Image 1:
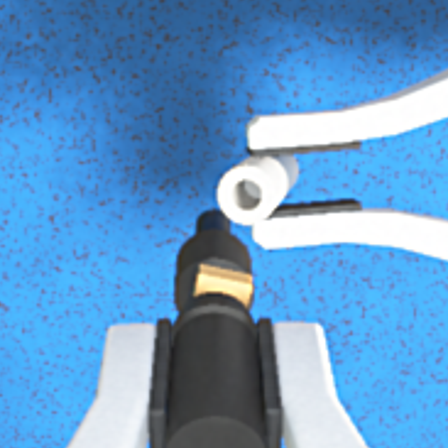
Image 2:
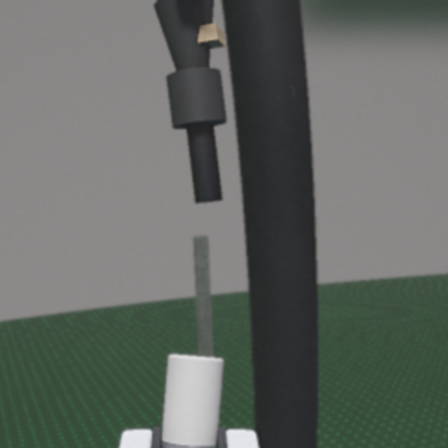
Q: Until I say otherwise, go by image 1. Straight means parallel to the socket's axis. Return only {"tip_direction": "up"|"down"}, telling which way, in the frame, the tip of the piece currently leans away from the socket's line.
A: {"tip_direction": "up"}
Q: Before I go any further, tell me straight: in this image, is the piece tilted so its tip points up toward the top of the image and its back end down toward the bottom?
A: Yes
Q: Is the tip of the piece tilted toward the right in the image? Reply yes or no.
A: no
